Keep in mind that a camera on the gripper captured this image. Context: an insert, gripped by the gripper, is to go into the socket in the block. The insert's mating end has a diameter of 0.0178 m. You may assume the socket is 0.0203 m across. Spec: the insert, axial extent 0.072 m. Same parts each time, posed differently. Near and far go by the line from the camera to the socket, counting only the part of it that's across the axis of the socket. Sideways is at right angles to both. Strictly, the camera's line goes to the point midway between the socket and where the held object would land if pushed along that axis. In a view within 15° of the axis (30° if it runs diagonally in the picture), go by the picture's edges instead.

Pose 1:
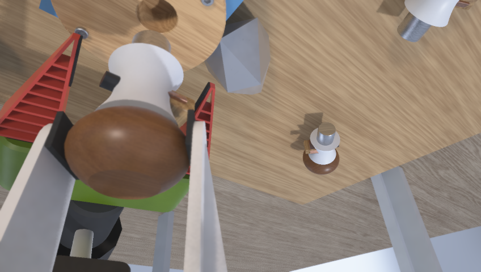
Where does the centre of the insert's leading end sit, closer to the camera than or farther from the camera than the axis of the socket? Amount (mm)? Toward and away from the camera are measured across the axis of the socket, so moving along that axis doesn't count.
0.0 mm
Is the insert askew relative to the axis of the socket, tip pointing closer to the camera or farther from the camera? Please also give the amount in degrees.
0°
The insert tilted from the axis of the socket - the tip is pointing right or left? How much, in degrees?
0°
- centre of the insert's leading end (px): (152, 45)
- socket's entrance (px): (157, 16)

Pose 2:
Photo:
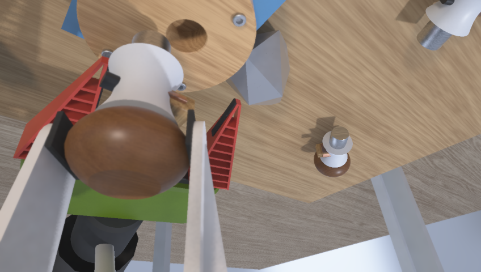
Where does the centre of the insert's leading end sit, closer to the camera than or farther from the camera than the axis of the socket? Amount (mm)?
closer, 0.5 mm
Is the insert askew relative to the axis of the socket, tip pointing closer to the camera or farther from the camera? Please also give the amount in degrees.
farther, 1°
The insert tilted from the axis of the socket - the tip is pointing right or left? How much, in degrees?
right, 2°
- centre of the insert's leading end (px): (152, 45)
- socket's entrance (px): (186, 37)

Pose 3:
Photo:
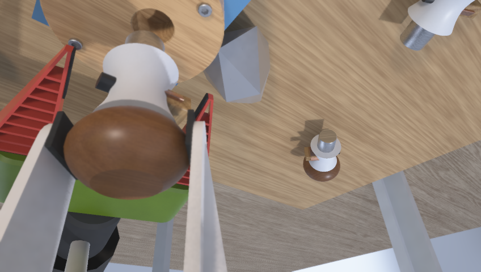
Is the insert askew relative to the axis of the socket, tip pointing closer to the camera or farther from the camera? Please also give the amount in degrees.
farther, 1°
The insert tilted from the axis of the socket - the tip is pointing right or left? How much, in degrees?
left, 3°
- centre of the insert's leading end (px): (145, 45)
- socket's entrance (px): (153, 27)

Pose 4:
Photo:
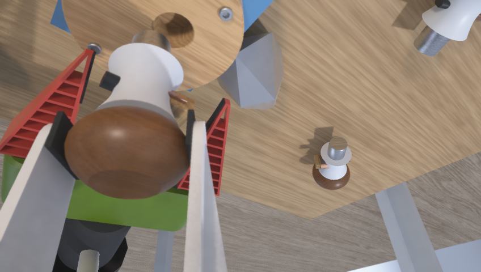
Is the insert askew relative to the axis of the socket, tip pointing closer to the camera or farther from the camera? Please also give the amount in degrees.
closer, 2°
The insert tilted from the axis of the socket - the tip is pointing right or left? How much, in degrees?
left, 1°
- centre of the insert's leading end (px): (152, 45)
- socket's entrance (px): (173, 31)

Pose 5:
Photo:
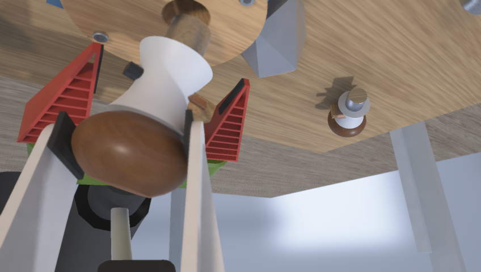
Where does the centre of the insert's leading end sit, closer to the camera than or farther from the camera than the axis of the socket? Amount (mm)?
farther, 0.4 mm
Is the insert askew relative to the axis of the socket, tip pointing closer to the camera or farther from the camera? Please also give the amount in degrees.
closer, 4°
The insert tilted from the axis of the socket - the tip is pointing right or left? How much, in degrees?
right, 20°
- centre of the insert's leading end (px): (192, 28)
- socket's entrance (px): (186, 17)

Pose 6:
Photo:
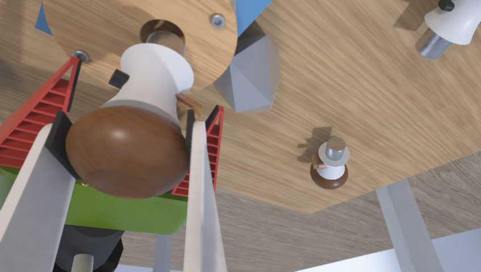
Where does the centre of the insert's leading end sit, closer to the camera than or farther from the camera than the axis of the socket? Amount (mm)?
farther, 1.0 mm
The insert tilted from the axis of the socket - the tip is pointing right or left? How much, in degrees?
right, 6°
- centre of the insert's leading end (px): (166, 45)
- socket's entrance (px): (162, 38)

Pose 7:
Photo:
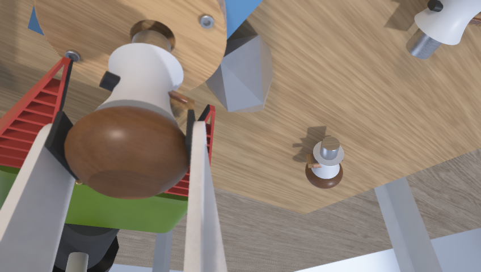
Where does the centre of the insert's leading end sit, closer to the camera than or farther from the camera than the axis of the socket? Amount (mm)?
0.0 mm
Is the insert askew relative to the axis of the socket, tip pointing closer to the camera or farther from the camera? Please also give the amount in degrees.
0°
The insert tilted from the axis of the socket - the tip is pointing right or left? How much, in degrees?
0°
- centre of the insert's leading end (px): (152, 45)
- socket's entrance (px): (153, 39)

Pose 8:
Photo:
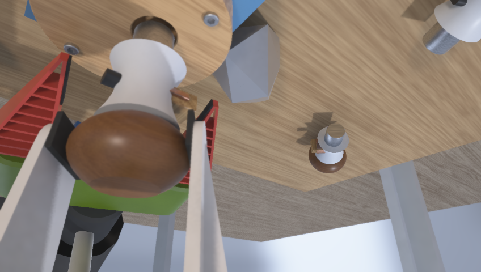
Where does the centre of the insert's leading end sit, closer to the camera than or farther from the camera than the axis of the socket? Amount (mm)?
farther, 0.1 mm
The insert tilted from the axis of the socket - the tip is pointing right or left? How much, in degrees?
0°
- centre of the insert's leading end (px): (154, 35)
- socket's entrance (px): (154, 34)
